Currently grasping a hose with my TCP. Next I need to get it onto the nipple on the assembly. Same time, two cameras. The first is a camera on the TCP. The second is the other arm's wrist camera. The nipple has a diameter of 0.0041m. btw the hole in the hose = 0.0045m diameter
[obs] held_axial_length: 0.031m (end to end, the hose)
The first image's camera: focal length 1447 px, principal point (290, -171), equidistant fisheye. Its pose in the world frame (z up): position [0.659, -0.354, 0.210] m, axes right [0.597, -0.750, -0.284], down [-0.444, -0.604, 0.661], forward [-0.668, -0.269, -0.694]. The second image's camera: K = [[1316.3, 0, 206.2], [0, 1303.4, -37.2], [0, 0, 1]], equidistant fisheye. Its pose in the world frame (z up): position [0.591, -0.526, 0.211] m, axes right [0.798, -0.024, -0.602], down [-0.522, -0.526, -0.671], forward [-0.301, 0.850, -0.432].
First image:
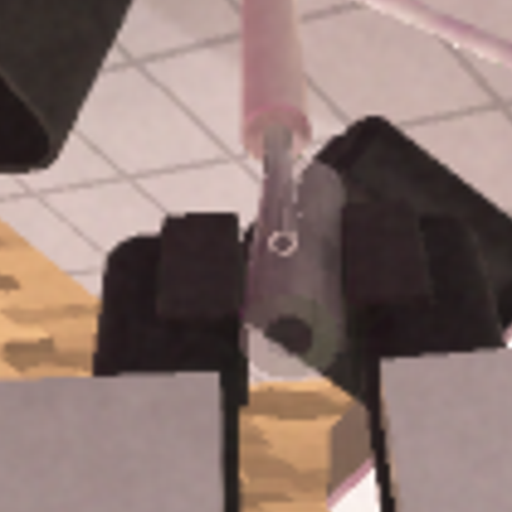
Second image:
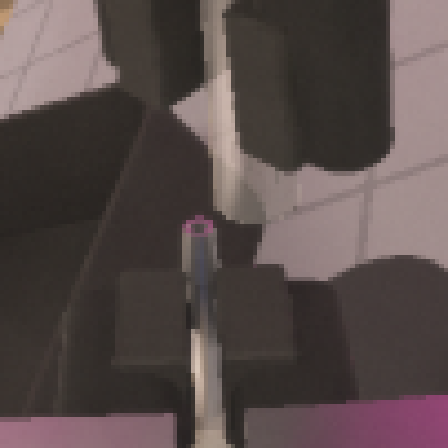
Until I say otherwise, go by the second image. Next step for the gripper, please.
Tilt the hose's tail end 5° towards the camera, pivoting on its leading end. Shift the hose 6 mm left and 3 mm towards the camera. Then slide it straight on.
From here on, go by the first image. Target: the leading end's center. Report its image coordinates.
(302, 194)
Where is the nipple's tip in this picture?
(283, 243)
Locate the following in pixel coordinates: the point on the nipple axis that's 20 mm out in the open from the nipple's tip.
(289, 340)
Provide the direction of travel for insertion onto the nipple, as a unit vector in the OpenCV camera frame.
[-0.03, -0.23, 0.97]
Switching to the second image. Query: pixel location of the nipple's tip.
(199, 226)
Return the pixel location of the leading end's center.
(257, 203)
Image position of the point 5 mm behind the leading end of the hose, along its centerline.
(255, 164)
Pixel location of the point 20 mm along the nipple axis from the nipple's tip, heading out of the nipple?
(190, 68)
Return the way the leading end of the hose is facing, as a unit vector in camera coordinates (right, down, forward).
[0.06, 0.93, 0.36]
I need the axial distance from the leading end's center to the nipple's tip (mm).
1 mm
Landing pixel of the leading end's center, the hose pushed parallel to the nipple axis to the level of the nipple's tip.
(257, 209)
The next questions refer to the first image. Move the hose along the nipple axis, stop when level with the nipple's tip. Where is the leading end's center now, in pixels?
(302, 191)
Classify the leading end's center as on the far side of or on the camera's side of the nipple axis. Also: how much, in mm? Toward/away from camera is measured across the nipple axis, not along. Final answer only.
camera's side, 6 mm
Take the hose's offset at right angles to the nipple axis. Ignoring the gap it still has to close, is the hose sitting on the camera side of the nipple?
Yes
